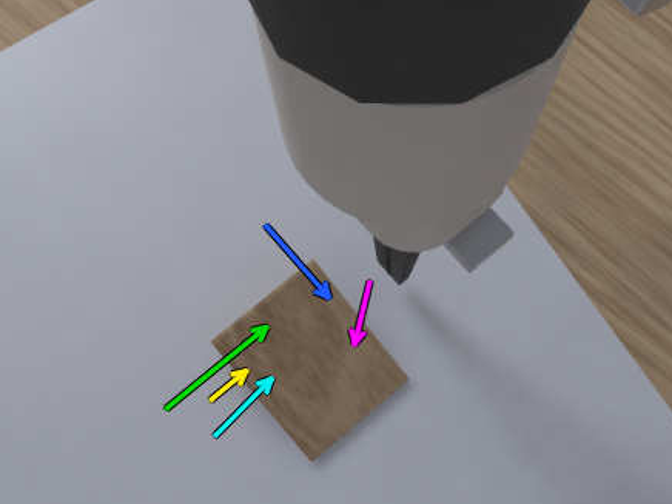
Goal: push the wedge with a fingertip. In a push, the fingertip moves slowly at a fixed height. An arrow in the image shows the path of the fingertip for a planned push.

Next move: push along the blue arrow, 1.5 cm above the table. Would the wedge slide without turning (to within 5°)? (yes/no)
no
